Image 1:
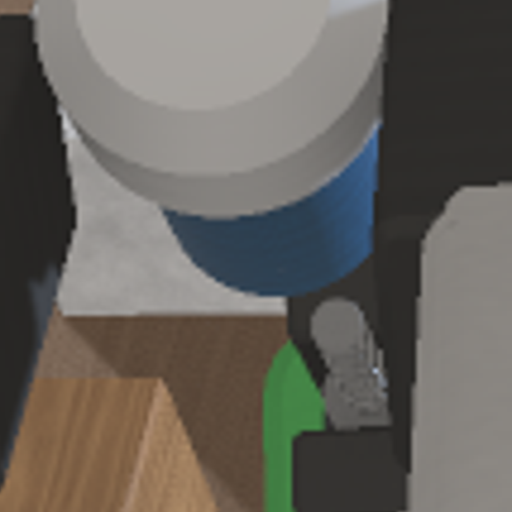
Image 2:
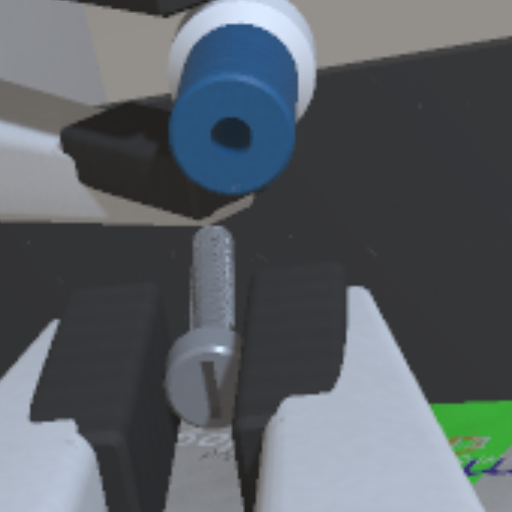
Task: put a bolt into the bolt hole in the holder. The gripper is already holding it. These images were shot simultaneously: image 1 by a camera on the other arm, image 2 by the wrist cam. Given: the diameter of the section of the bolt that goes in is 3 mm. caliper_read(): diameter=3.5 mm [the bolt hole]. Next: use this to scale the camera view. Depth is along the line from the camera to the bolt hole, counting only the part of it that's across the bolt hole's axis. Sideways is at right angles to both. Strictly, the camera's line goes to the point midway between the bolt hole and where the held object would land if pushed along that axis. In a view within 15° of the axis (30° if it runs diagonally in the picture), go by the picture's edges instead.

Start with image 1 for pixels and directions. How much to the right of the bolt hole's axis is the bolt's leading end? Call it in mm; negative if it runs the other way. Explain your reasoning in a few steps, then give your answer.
Tip at (337, 323), bolt hole at (280, 188)
Gap along the axis ≈ 23.2 mm
Pushed straight in, it lands at (285, 188)
Its miss has a component of 5.1 px to the right
Scale that way ≈ 21.84 px/mm
Offset = 5.1 / 21.84 = 0.2 mm
Final answer: 0.2

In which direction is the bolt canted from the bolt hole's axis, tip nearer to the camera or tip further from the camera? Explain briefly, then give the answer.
Tip at (337, 323)
20 mm back along its center line: (369, 393)
If it were straight, that would be at (370, 412)
The difference has a component of 17.8 px further from the camera
At about 15.93 px/mm, that's 17.8 / 15.93 = 1.1 mm
Its back end leans asin(1.1 / 20) = 3° that way, so its tip points nearer to the camera
Final answer: nearer

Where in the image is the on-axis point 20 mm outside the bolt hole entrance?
(326, 307)

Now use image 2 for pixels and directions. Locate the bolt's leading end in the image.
(213, 243)

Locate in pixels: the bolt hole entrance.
(231, 137)

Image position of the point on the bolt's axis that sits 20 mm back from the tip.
(211, 367)

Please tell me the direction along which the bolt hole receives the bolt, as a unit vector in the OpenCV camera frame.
[0.04, -0.50, 0.87]

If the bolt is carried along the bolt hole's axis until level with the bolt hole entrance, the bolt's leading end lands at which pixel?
(230, 134)
